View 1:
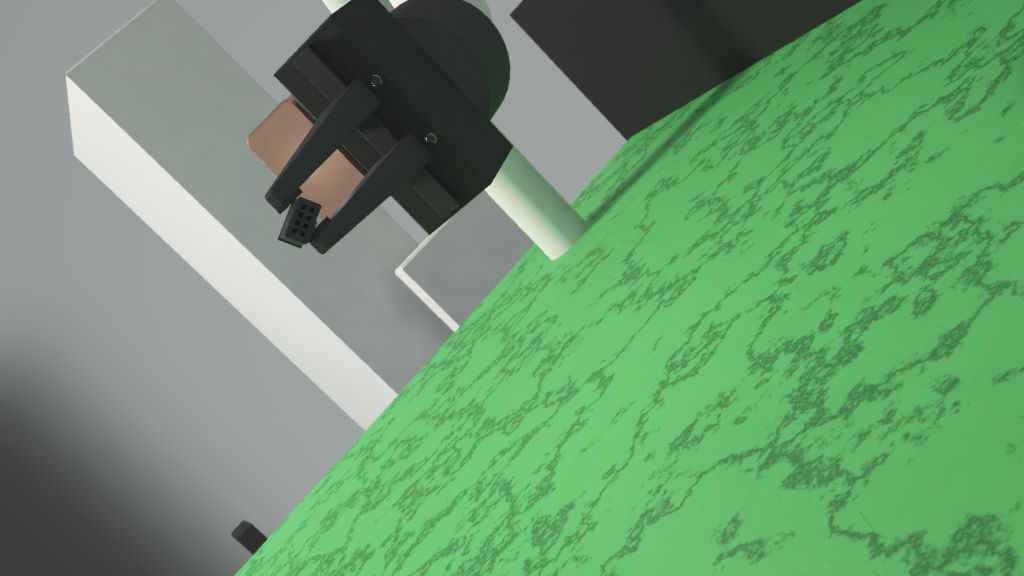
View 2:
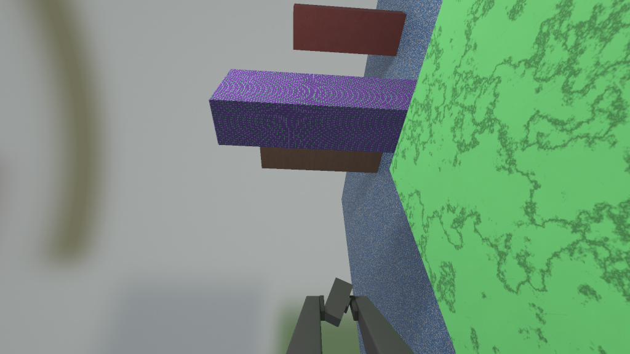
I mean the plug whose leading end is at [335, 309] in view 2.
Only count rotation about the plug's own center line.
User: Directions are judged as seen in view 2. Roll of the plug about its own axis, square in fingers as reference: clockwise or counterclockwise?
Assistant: clockwise
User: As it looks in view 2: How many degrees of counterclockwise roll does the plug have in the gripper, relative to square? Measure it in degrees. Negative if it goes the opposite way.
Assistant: -24
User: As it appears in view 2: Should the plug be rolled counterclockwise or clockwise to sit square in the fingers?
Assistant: counterclockwise
